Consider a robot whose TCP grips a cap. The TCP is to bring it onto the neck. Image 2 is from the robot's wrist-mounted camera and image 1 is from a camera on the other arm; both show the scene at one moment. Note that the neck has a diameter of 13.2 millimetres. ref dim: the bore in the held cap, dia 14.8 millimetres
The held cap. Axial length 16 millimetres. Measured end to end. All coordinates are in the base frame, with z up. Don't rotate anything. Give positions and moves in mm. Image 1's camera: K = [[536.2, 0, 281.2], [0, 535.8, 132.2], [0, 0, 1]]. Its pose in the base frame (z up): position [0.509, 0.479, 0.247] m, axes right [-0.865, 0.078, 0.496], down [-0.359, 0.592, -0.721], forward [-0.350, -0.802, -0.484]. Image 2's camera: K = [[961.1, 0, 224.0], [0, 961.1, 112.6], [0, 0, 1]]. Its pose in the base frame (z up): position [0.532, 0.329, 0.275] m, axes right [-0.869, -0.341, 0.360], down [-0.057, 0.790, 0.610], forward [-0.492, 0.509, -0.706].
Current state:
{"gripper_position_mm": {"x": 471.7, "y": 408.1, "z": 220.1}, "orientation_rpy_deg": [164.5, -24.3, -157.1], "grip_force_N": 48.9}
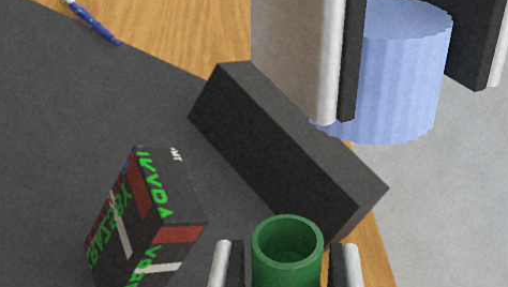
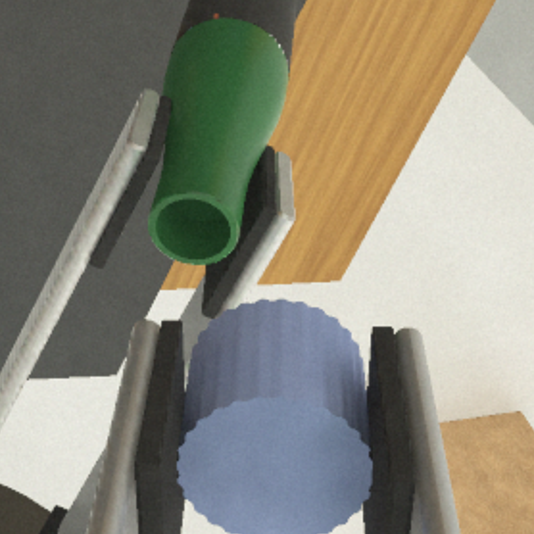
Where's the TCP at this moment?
{"x": 471.7, "y": 408.1, "z": 220.1}
